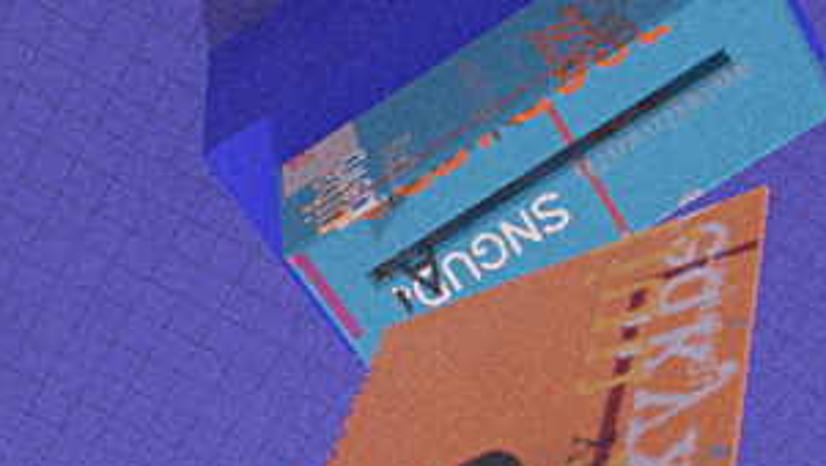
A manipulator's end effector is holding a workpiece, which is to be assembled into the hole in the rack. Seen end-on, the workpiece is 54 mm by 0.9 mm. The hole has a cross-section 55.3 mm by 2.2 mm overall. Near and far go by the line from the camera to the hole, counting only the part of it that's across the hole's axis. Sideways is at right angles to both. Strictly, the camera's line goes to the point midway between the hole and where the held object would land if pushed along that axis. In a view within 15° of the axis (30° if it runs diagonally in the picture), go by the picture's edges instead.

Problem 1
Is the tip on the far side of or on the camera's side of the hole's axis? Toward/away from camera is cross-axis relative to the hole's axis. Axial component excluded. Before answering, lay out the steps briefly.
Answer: Tip at (563, 263), hole at (547, 169)
Gap along the axis ≈ 18.3 mm
Pushed straight in, it lands at (535, 211)
Its miss has a component of 30.2 px away from the camera
Scale that way ≈ 6.86 px/mm
Offset = 30.2 / 6.86 = 4.4 mm
Final answer: Far side

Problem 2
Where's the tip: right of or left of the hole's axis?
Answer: Left

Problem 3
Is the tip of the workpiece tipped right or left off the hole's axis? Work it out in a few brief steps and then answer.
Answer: Tip at (563, 263)
30 mm back along its center line: (515, 420)
If it were straight, that would be at (620, 374)
The difference has a component of 116.2 px left
At about 9.4 px/mm, that's 116.2 / 9.4 = 12.4 mm
Its back end leans asin(12.4 / 30) = 24° that way, so its tip points right
Final answer: Right

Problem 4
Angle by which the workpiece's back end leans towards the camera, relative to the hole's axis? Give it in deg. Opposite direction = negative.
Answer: -1
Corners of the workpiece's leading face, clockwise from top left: (394, 323), (754, 188), (758, 194), (398, 328)
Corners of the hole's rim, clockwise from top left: (371, 272), (724, 48), (732, 62), (380, 284)
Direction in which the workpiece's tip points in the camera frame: [0.26, -0.61, 0.75]
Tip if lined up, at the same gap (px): (576, 218)
